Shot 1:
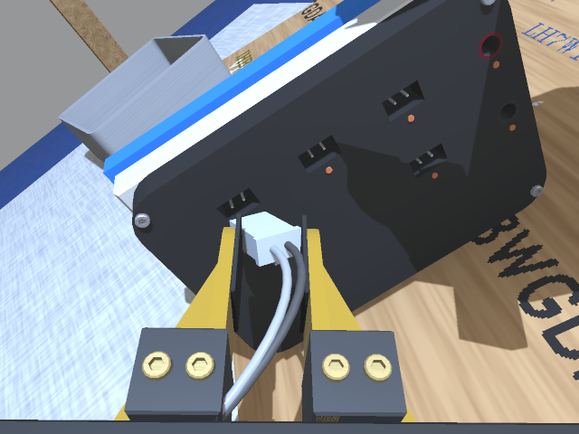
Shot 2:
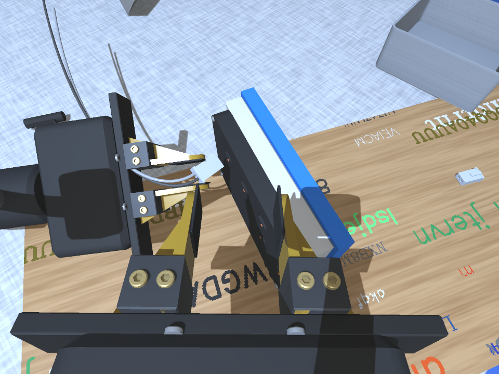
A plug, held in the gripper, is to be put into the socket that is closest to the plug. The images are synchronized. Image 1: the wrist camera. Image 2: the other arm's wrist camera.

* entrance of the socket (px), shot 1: [238, 206]
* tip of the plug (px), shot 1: [248, 226]
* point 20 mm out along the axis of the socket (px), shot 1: [251, 244]
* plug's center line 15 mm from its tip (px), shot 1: [271, 240]
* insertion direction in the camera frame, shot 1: [-0.25, -0.54, 0.80]
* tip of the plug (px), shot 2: [218, 160]
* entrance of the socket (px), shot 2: [227, 154]
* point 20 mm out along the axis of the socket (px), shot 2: [202, 164]
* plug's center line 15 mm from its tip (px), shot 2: [202, 171]
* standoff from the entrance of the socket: 7.7 mm
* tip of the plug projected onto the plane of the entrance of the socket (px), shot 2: [228, 157]
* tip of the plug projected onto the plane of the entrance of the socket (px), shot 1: [244, 212]
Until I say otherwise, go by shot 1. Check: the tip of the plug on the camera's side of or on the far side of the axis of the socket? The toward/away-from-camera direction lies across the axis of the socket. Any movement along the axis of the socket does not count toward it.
far side
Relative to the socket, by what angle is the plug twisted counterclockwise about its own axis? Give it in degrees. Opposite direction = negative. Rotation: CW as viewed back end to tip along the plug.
-29.8
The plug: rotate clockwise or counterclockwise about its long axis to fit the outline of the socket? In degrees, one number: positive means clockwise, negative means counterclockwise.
-29.8
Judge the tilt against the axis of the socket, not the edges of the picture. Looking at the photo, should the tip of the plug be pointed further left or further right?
It should be pointed further right.
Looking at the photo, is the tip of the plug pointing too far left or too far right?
It's pointing too far left.
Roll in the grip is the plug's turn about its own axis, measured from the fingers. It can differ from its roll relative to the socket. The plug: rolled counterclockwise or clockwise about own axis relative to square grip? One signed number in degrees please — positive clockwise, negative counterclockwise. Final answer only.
-8.2
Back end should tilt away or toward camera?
away
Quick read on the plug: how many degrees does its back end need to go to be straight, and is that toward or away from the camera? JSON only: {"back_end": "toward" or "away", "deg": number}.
{"back_end": "away", "deg": 12.9}
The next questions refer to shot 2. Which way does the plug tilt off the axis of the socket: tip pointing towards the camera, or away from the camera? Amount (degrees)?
17.2° away
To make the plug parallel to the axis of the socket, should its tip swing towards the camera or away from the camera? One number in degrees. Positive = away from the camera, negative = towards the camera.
-17.2
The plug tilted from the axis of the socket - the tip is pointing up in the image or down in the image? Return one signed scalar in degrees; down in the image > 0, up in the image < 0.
-12.8
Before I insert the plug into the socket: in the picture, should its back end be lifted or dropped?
Lifted
